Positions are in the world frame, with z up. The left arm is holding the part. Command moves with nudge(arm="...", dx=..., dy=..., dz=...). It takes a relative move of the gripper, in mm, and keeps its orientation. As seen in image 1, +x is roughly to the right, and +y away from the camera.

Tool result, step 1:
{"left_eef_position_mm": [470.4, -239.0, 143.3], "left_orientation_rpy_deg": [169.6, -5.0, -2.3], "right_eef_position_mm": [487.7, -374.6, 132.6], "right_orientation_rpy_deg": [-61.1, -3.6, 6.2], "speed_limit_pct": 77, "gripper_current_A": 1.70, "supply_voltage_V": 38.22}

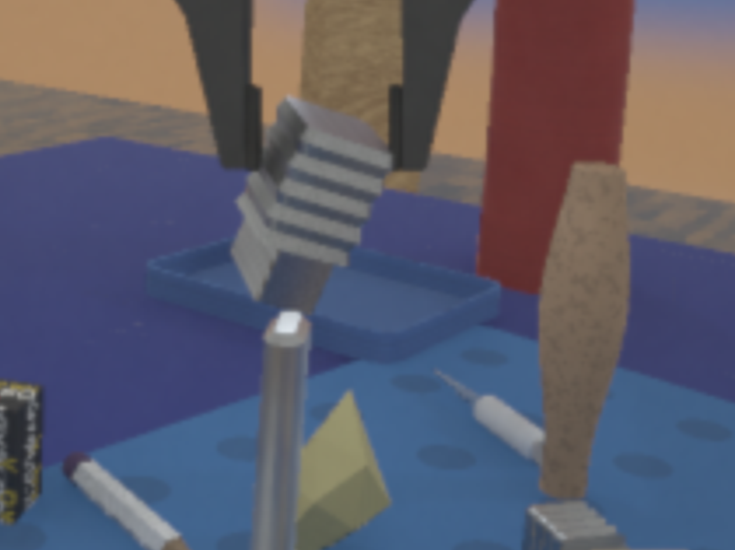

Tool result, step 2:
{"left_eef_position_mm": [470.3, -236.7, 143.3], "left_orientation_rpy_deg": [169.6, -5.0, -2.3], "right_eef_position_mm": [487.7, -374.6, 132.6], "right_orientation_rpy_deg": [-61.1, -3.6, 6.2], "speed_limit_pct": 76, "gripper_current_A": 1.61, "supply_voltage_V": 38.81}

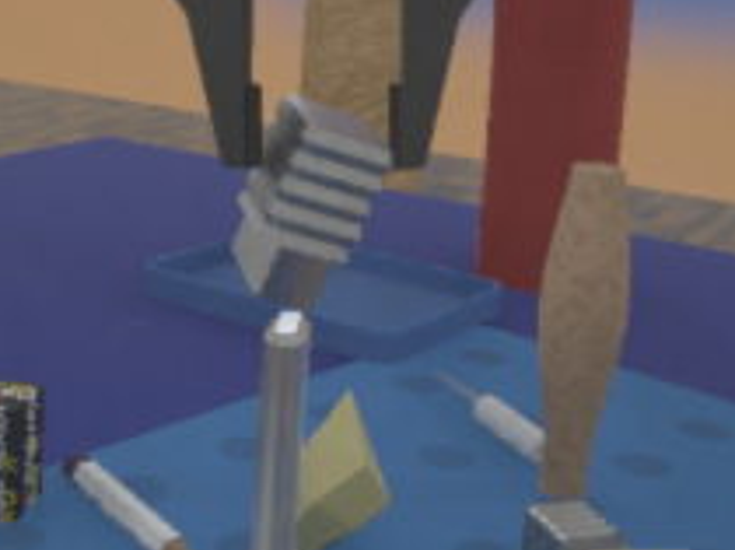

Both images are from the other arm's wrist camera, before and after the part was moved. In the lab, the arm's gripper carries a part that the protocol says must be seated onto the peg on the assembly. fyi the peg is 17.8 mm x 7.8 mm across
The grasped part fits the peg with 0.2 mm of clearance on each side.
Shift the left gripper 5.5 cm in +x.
nudge(arm="left", dx=55.0, dy=0.0, dz=0.0)
